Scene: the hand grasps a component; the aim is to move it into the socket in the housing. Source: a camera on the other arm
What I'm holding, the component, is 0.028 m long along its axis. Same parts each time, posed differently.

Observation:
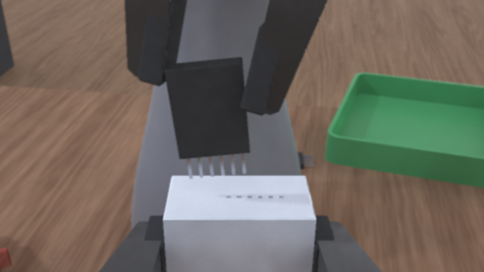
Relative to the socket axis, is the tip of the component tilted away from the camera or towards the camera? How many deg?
7.6° away

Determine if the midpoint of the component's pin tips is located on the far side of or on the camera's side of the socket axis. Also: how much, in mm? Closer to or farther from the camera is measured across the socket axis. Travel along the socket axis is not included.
0.5 mm to the far side

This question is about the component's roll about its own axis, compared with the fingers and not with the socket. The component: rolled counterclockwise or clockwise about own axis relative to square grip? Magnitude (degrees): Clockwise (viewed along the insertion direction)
14.9° counterclockwise

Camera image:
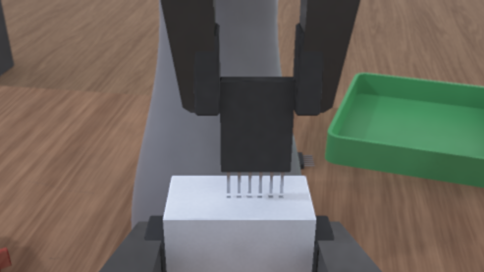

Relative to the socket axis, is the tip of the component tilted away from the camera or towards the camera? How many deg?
0.0°

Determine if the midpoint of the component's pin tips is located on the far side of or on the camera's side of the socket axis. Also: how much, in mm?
0.0 mm

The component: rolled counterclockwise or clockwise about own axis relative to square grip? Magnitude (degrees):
0.0°

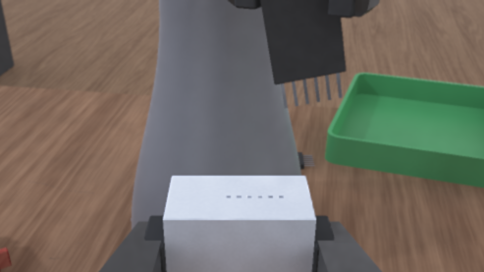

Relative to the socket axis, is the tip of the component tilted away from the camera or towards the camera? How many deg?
0.1° towards

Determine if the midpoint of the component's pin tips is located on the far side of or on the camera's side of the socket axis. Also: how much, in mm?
8.4 mm to the far side

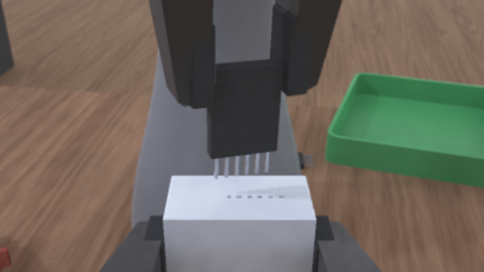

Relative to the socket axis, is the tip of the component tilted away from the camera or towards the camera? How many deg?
5.2° away

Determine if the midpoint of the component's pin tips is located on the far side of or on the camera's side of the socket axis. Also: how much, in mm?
3.9 mm to the far side

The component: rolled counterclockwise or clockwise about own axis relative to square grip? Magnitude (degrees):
3.9° clockwise

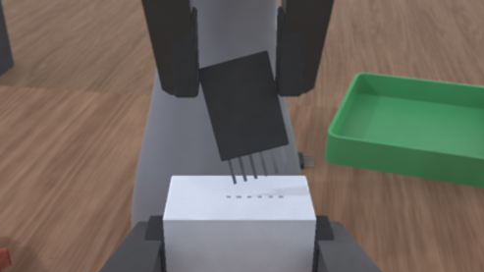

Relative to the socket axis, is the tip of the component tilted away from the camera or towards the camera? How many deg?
14.3° towards

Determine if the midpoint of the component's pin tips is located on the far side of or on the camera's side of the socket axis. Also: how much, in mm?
0.9 mm to the far side

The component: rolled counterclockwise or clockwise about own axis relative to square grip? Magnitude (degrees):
1.8° clockwise

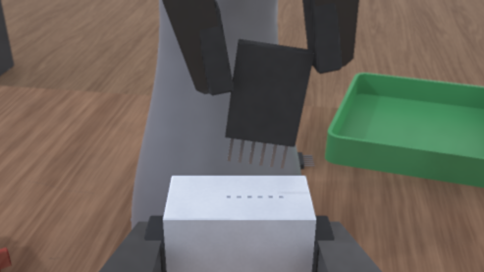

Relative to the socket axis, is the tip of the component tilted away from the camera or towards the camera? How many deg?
0.0°

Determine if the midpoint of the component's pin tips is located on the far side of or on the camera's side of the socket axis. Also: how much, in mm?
2.0 mm to the far side

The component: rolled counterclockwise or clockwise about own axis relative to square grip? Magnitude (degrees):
5.8° clockwise

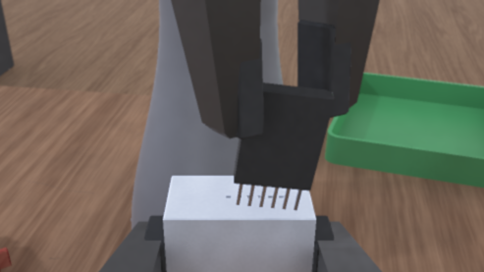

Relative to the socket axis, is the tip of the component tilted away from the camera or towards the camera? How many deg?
7.8° away

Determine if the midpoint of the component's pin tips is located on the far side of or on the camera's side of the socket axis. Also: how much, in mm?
13.5 mm to the camera's side

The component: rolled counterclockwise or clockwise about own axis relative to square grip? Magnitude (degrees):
29.2° clockwise

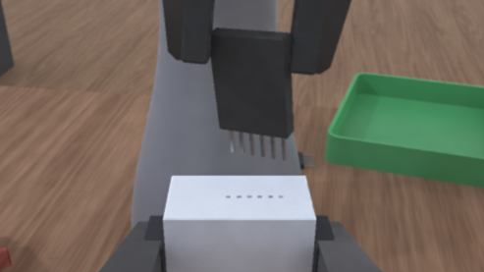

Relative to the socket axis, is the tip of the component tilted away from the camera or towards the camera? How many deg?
7.3° away

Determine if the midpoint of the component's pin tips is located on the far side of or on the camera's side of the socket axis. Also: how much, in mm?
3.8 mm to the camera's side

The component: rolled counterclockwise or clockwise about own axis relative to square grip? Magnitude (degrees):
23.7° clockwise
